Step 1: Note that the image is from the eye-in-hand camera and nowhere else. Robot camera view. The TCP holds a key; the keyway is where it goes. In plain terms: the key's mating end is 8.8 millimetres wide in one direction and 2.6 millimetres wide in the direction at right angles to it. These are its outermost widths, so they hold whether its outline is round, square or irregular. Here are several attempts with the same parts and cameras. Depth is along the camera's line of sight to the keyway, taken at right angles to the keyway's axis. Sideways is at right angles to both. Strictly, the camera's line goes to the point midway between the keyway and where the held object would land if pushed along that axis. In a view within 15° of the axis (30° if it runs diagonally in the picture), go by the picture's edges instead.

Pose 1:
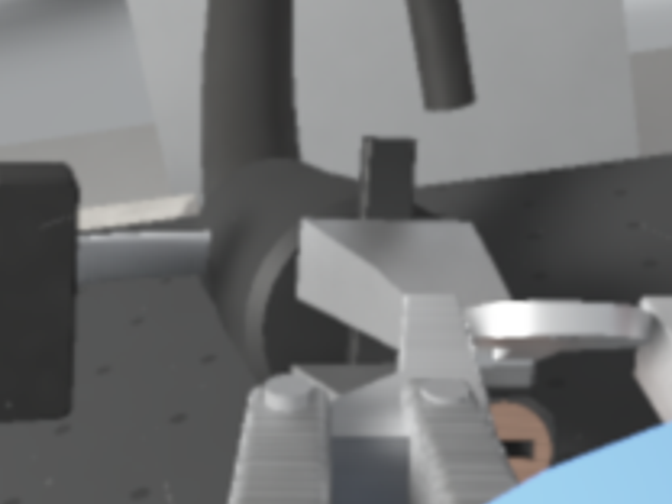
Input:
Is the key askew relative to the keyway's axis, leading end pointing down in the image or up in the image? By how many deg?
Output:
10.1° down
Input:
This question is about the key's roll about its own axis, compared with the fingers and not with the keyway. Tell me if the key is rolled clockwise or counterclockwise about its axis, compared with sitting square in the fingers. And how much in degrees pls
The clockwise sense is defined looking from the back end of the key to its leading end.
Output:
0.1° clockwise
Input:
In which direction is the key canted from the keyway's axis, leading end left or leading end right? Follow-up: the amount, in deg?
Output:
1.4° right
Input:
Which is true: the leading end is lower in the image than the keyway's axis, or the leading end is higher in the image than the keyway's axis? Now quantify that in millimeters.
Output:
15.7 mm higher
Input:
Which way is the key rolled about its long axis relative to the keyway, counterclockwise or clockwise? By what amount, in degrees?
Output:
0.0°
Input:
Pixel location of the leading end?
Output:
(508, 352)
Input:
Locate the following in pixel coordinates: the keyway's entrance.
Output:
(505, 448)
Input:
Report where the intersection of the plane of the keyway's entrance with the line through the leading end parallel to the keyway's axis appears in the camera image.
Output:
(507, 351)
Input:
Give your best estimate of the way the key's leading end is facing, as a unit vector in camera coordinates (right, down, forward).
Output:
[0.03, 0.26, 0.96]
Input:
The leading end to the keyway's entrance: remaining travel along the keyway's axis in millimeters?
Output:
Can't tell exactly when looking along the axis: probably 0 to 14 mm. A side view would help.

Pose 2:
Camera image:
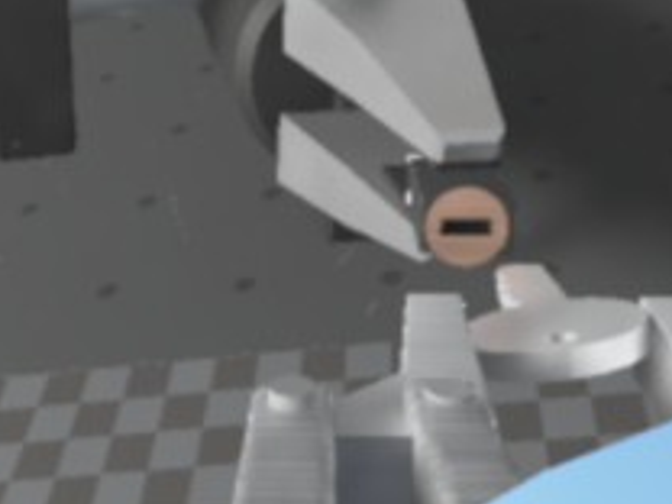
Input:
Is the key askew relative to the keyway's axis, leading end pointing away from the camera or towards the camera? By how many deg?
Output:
9.3° away
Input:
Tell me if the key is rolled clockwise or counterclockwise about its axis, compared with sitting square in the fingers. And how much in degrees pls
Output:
10.6° counterclockwise
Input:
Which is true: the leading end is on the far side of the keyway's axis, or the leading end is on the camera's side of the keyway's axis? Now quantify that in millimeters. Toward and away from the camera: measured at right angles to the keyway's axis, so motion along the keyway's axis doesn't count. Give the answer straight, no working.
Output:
4.3 mm to the far side
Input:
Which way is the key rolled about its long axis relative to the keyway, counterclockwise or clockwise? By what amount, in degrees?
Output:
10.8° counterclockwise
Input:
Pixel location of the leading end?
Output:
(511, 273)
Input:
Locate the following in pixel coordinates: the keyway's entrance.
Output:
(466, 227)
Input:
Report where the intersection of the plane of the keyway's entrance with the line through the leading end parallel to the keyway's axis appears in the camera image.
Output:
(496, 239)
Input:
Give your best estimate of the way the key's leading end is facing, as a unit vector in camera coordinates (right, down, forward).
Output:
[0.05, -0.08, 1.00]
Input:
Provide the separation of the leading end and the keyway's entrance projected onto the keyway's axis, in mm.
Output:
17.3

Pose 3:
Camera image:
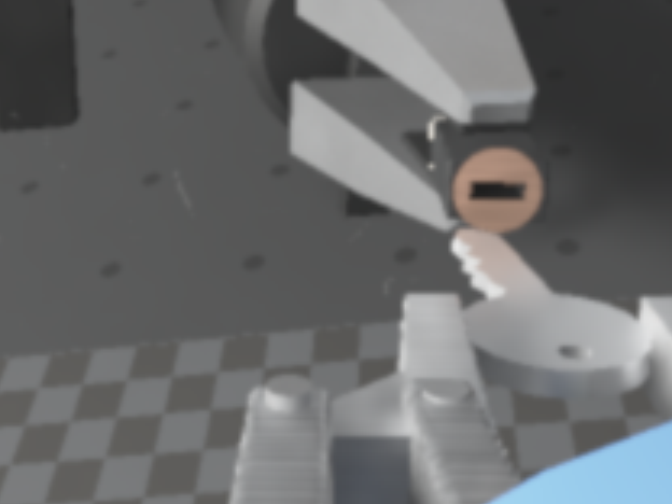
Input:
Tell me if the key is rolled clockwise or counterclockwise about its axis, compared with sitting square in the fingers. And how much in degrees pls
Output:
0.0°
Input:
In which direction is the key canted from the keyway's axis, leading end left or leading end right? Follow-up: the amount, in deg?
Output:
8.1° left
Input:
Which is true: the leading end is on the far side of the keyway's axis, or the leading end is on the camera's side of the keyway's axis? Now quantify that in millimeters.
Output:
2.8 mm to the far side
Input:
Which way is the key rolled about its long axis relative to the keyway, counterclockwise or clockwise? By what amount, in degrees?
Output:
0.0°
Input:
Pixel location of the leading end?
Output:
(466, 237)
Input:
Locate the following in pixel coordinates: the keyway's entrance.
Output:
(497, 190)
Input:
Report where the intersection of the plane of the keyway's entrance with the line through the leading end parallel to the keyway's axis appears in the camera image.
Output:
(461, 223)
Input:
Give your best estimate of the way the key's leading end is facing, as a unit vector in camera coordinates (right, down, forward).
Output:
[-0.14, -0.24, 0.96]
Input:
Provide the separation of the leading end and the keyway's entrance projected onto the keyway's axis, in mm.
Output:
7.4

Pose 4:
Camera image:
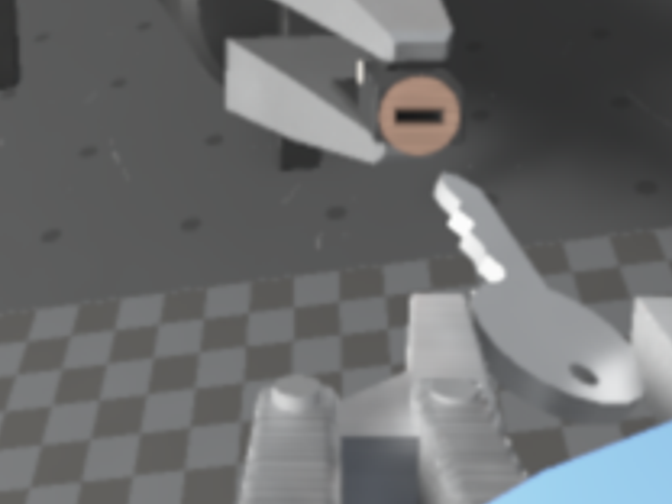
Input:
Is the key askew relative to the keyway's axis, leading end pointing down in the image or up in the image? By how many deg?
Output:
15.7° up
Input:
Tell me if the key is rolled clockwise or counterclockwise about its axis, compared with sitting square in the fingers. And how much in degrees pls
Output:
21.0° clockwise
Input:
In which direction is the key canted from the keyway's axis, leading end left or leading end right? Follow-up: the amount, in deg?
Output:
9.9° left
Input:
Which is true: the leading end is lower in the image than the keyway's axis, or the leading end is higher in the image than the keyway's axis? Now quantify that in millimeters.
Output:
4.3 mm lower
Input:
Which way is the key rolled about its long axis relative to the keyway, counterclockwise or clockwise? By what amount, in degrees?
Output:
18.4° clockwise
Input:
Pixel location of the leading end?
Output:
(446, 181)
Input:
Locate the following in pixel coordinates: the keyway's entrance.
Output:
(419, 116)
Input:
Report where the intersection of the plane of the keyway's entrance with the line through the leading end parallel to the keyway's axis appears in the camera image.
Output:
(419, 138)
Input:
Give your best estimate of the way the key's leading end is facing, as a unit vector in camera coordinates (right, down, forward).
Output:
[-0.23, -0.48, 0.84]
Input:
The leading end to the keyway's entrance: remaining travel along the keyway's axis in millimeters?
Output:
Can't tell exactly when looking along the axis: probably 24 to 44 mm. A side view would help.

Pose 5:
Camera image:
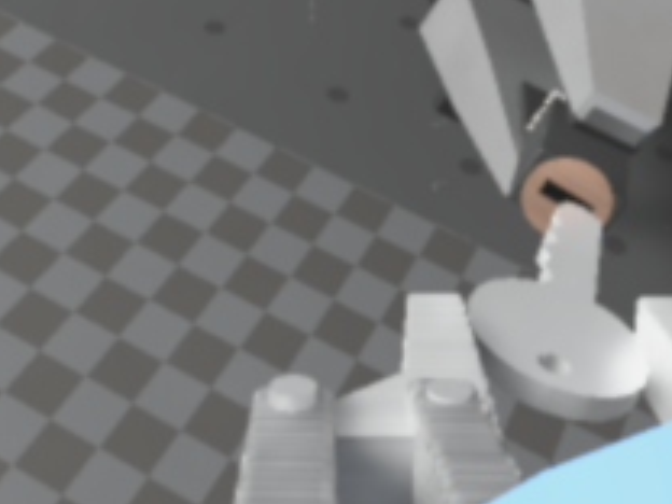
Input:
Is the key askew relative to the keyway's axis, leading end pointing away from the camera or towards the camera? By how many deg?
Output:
0.0°
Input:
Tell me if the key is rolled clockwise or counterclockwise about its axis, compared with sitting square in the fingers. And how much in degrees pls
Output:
14.2° clockwise
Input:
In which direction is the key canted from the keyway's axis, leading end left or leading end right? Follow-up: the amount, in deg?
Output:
0.0°
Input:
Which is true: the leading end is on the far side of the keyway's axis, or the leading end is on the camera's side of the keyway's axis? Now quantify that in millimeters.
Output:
1.2 mm to the camera's side
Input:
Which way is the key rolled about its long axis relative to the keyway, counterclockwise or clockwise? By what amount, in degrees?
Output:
13.1° counterclockwise
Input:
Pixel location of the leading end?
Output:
(572, 212)
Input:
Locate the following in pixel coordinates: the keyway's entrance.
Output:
(566, 199)
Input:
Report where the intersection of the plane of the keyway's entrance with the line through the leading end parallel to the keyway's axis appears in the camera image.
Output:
(575, 194)
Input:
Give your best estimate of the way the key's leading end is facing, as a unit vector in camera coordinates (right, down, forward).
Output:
[0.27, -0.35, 0.90]
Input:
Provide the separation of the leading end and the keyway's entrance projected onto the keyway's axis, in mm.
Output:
7.2

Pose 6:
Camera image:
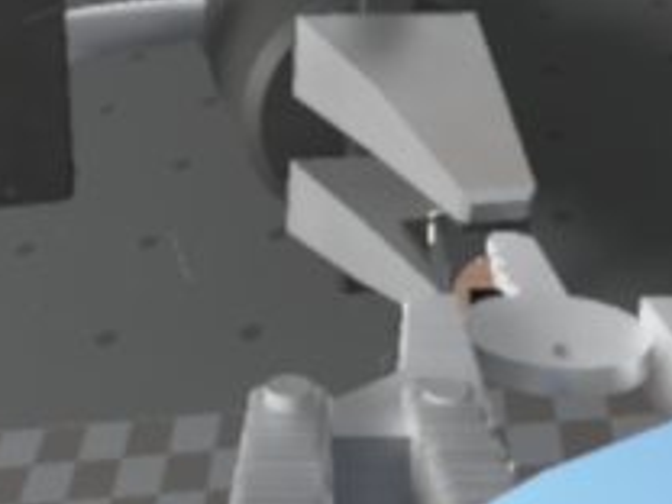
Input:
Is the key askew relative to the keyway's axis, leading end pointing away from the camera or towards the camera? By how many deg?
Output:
0.3° towards
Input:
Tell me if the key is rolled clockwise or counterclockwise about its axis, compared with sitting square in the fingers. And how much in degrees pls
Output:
0.0°
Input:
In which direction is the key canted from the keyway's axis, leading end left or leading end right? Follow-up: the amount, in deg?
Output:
0.1° left
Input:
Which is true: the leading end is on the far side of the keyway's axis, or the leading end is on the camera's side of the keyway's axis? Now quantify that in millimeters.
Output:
8.9 mm to the camera's side
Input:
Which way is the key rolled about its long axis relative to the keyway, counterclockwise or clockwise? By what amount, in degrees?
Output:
0.0°
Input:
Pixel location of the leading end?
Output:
(502, 239)
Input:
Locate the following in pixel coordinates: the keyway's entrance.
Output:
(497, 297)
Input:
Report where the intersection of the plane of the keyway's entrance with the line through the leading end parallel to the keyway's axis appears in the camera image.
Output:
(502, 239)
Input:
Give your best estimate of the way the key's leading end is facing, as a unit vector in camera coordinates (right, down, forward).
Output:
[0.01, -0.22, 0.97]
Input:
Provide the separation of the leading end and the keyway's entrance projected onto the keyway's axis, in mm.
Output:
0.2

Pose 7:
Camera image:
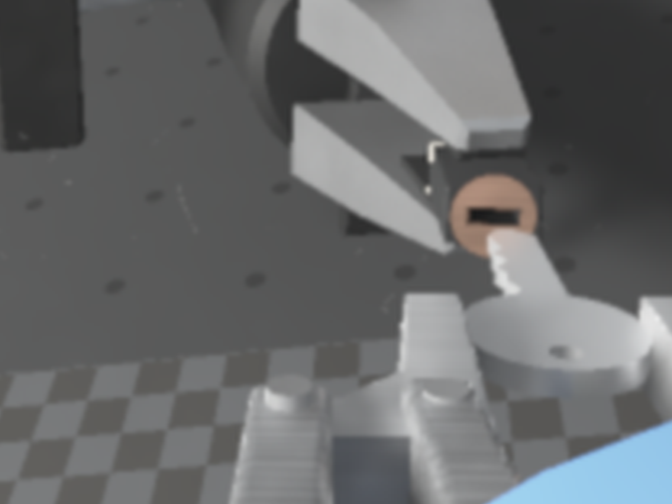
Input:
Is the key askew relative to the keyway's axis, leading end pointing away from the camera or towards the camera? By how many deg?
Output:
0.0°
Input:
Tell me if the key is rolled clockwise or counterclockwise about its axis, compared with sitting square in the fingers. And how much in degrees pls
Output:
0.0°
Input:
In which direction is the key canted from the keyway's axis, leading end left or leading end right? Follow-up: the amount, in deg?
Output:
0.0°
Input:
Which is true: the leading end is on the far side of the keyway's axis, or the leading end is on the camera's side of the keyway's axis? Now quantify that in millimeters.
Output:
0.0 mm
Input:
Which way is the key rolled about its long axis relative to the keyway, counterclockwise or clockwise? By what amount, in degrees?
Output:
0.0°
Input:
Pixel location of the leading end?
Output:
(503, 237)
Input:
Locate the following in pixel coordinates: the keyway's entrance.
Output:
(493, 216)
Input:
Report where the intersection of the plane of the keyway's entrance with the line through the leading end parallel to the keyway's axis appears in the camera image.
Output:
(493, 216)
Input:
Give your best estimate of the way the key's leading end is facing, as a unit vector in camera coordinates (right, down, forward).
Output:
[0.01, -0.24, 0.97]
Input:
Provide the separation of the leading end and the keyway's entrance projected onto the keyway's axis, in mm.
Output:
11.4

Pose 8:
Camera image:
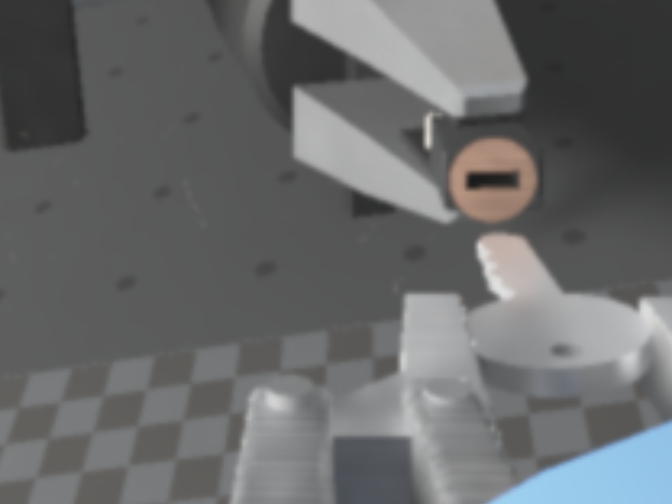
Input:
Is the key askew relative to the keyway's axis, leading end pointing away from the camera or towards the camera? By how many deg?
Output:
0.1° away
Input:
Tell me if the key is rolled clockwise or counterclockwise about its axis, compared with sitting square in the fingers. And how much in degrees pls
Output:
6.1° counterclockwise
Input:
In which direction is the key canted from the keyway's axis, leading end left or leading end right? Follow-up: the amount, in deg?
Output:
2.8° left
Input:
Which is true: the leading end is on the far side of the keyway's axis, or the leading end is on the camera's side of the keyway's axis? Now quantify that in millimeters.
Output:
5.9 mm to the far side
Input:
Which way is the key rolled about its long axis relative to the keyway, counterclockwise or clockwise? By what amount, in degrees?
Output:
3.0° counterclockwise
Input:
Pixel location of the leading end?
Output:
(492, 242)
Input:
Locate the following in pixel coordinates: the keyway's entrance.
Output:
(493, 180)
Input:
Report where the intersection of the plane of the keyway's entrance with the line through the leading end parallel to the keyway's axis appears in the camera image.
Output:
(482, 220)
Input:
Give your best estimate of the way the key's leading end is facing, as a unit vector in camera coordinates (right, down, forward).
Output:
[-0.04, -0.21, 0.98]
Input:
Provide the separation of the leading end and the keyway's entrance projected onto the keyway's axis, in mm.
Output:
11.7
